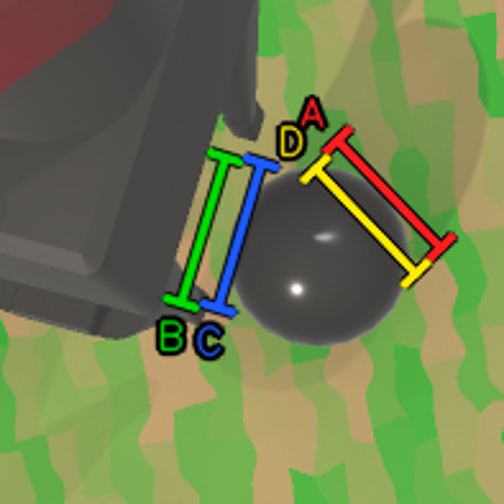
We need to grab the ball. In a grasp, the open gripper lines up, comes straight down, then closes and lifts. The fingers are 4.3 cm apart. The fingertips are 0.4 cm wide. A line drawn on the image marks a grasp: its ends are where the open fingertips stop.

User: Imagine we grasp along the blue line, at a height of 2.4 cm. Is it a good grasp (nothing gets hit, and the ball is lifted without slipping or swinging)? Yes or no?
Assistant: No
